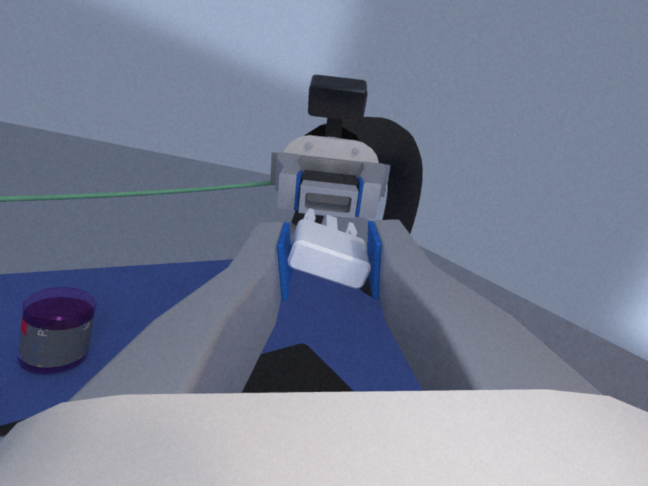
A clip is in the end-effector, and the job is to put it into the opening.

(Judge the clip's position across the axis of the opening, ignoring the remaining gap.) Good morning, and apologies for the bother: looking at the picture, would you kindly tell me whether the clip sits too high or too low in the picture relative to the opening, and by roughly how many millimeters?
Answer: Too low, by 2.6 mm
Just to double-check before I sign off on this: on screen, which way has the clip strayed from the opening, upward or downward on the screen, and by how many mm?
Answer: Downward, 2.6 mm
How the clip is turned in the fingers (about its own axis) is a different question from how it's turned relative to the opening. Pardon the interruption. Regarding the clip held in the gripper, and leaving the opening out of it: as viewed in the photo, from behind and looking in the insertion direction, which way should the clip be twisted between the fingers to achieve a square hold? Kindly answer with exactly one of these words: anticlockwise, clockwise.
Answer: anticlockwise
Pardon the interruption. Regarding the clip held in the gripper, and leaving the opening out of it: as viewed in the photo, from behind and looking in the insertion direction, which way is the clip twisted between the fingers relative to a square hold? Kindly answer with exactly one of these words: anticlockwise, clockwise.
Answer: clockwise
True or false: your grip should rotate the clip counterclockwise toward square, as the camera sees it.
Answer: True
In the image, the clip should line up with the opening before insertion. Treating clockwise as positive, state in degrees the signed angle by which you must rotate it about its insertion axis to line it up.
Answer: -14°
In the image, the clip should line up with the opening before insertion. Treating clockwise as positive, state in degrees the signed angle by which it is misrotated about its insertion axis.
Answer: +14°
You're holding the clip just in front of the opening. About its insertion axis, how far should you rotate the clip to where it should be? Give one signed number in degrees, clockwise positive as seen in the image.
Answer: -14°
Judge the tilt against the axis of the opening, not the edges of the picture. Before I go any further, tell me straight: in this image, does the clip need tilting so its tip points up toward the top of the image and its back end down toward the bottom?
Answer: No
